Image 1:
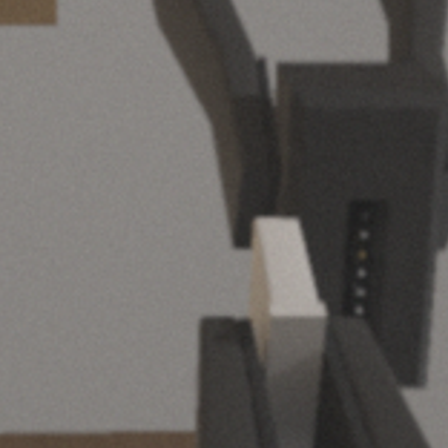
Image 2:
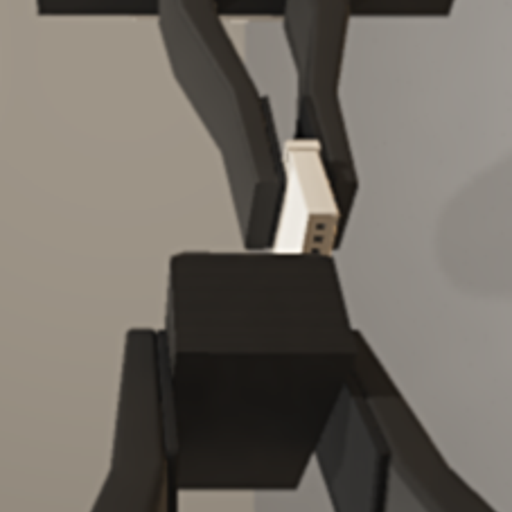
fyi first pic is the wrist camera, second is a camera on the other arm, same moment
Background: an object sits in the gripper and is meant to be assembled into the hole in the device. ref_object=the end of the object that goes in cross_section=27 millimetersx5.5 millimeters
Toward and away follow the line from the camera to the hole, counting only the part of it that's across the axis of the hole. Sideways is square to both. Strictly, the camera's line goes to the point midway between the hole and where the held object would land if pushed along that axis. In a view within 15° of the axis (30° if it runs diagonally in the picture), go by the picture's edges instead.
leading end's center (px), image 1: (269, 302)
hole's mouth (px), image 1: (363, 287)
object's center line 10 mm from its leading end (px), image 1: (279, 358)
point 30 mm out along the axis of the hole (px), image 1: (427, 423)
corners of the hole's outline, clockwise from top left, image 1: (347, 199), (390, 199), (378, 373), (337, 372)
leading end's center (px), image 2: (312, 270)
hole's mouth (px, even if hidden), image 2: (227, 346)
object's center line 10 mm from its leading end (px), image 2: (301, 229)
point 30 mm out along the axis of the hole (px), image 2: (211, 202)
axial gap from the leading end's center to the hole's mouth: 12 mm
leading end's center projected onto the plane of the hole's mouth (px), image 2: (326, 334)
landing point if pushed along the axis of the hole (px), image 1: (257, 258)
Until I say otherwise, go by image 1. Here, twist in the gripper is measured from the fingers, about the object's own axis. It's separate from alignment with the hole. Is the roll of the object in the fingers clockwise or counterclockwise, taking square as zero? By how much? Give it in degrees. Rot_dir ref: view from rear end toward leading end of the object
0°
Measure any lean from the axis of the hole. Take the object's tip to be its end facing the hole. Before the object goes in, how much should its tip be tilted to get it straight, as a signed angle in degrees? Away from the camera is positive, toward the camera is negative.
+9°
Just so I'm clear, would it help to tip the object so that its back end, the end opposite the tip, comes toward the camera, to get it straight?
Yes
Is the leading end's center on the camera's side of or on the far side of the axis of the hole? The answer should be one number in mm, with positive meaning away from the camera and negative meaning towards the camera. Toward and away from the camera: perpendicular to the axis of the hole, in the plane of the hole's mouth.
-10
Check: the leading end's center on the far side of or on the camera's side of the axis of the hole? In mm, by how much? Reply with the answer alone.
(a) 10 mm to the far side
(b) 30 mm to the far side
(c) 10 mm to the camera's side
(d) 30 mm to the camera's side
c
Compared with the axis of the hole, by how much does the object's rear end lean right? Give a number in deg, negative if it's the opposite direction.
-4
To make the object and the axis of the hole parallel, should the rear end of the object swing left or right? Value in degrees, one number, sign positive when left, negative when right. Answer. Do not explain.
-4
